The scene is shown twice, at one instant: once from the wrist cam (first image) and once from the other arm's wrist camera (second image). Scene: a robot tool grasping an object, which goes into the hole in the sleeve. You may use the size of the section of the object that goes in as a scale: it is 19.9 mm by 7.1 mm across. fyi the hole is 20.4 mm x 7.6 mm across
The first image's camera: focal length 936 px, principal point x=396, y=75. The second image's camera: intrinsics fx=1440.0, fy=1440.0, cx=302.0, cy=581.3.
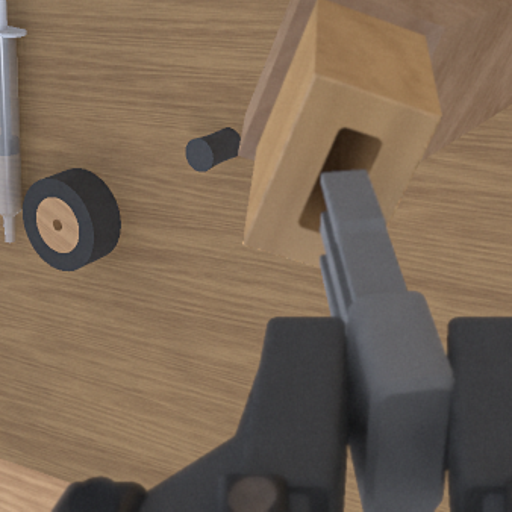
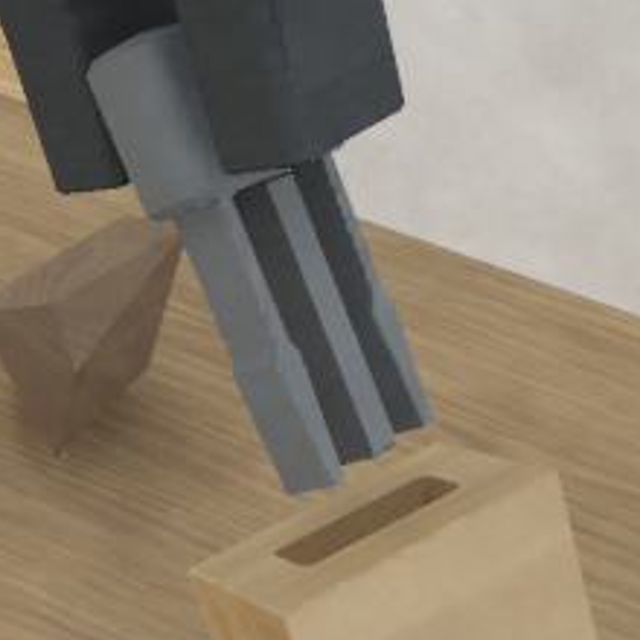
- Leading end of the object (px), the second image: x=362, y=457
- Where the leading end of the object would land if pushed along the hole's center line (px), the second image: x=377, y=508
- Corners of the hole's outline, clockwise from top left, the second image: x=270, y=553, x=423, y=474, x=464, y=485, x=306, y=568
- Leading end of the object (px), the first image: x=342, y=218
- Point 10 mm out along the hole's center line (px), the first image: x=339, y=219
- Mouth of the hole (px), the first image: x=339, y=183
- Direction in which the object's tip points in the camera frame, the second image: [0.38, 0.89, 0.24]
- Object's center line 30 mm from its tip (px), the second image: x=253, y=183
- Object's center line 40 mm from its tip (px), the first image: x=399, y=418
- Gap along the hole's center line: 6.0 mm

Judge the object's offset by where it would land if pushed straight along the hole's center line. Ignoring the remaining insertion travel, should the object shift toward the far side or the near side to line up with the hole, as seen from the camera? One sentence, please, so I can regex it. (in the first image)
It should shift toward the near side.

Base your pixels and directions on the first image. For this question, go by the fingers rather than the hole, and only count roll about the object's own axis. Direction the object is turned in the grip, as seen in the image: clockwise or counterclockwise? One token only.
clockwise

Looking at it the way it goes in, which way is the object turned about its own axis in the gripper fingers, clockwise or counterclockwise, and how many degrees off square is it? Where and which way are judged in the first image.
3° clockwise
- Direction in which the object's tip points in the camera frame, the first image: [-0.22, -0.48, 0.85]
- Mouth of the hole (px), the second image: x=368, y=519
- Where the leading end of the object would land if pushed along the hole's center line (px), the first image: x=342, y=197

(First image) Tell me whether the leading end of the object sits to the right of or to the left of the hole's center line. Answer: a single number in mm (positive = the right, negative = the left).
0.5

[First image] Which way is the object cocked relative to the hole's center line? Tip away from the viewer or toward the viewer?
Toward

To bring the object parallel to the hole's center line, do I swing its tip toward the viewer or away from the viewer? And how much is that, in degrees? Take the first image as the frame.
Away, 3°
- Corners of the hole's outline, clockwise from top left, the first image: x=340, y=125, x=384, y=140, x=338, y=239, x=295, y=225

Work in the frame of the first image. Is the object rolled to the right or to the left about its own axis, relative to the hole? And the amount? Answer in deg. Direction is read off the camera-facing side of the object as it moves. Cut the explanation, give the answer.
Left, 20°
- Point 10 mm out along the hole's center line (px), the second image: x=342, y=432
